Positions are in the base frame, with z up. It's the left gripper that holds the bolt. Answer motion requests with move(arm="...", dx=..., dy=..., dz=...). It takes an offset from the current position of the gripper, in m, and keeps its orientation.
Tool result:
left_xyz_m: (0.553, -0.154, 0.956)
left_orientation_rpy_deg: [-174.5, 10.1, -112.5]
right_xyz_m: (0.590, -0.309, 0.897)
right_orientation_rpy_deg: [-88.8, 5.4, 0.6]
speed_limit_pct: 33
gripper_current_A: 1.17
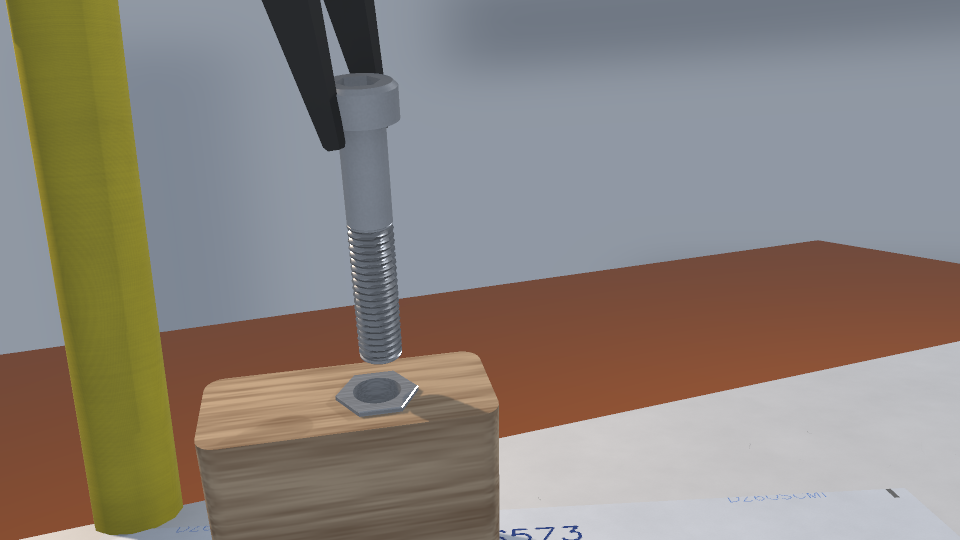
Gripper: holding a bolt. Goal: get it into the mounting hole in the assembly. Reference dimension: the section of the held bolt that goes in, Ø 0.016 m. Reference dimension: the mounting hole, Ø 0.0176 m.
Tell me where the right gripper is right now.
(0.590, -0.309, 0.897)
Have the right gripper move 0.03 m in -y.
move(arm="right", dx=0.000, dy=-0.030, dz=0.000)
